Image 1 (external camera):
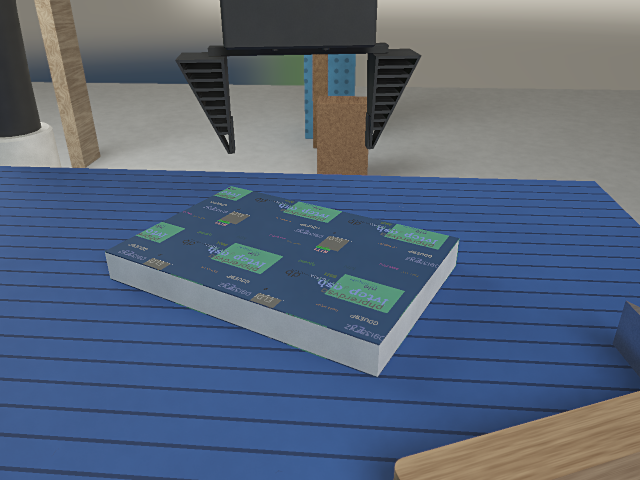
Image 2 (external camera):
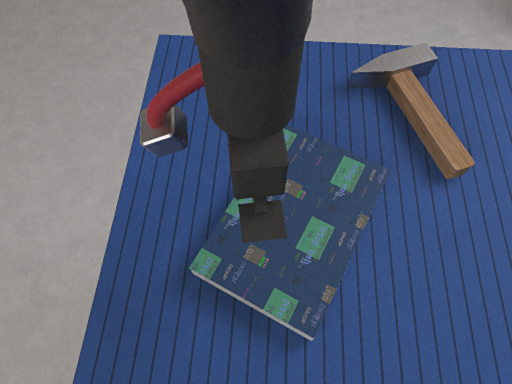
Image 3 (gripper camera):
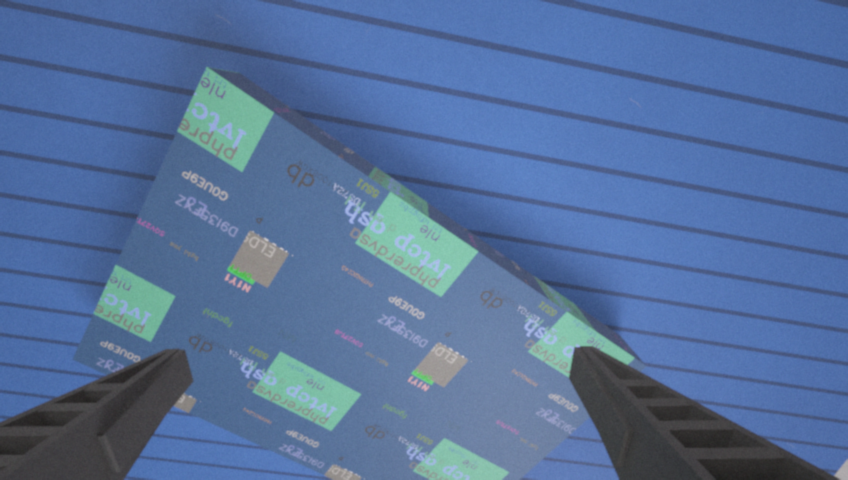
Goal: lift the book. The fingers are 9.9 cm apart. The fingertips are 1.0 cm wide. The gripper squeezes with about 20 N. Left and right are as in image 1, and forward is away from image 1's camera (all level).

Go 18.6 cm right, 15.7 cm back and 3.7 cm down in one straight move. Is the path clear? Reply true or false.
true
